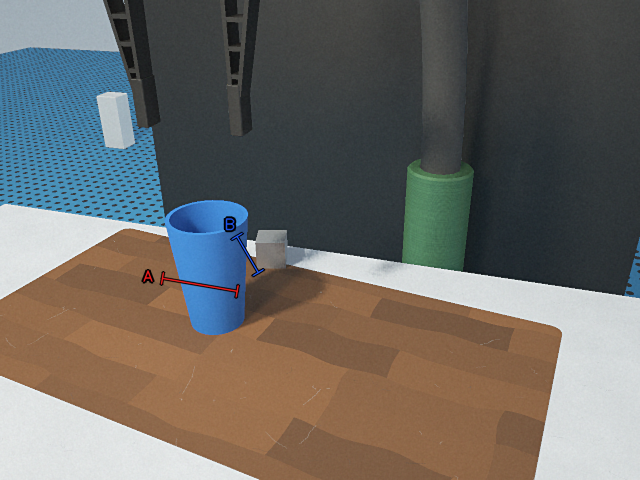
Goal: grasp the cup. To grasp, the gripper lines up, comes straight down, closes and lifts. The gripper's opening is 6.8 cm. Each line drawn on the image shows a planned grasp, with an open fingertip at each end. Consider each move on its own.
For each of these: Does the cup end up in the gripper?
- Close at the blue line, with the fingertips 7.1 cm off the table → No
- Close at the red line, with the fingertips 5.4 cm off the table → No
